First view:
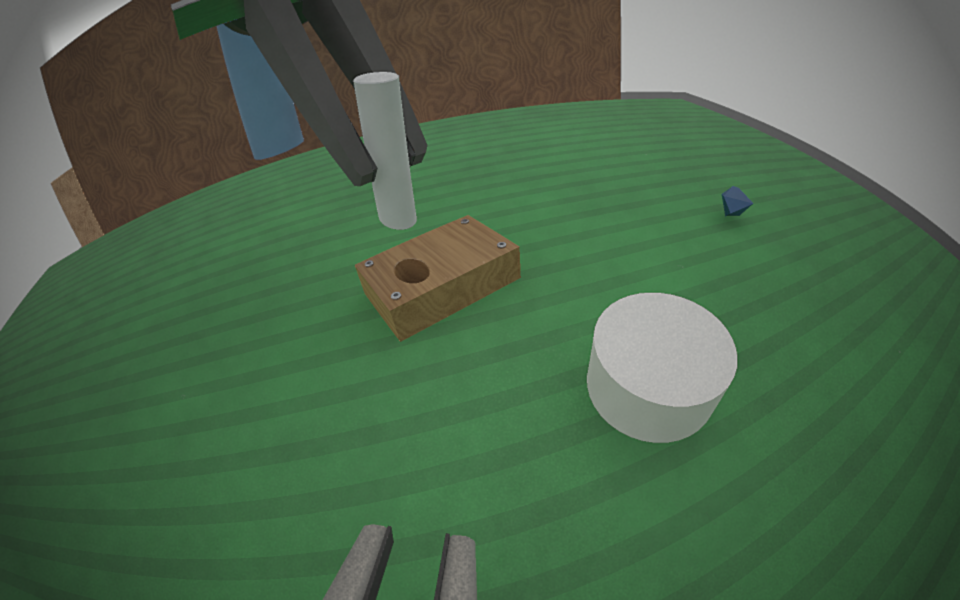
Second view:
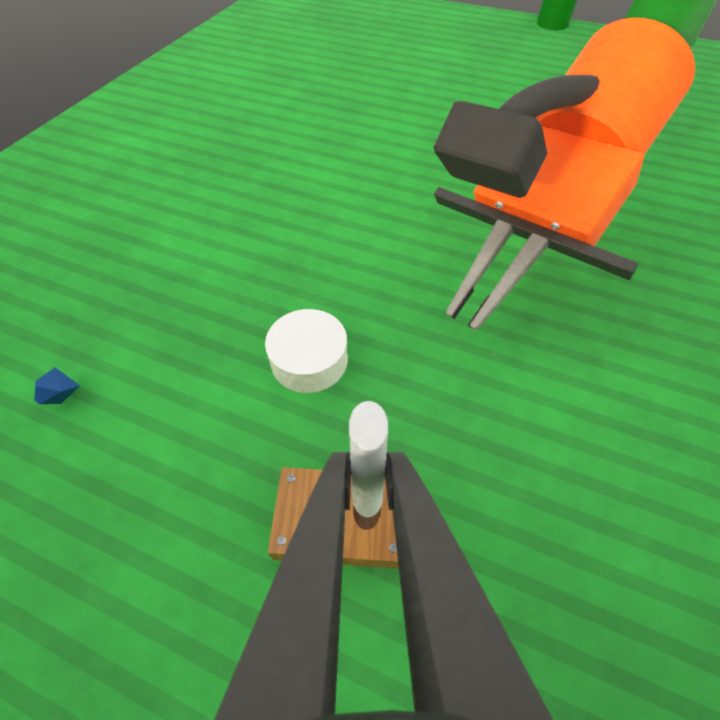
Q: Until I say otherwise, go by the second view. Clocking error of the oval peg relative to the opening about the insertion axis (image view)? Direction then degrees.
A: CCW 3 deg
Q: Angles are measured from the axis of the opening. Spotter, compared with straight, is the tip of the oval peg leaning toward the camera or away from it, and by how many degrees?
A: Toward the camera, 7°
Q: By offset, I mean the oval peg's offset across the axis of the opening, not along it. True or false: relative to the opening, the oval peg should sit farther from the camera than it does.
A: True
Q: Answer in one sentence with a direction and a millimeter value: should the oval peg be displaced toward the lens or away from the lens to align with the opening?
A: It should be displaced 2 mm away from the lens.
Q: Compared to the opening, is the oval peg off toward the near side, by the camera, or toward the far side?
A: Toward the near side, 2 mm.
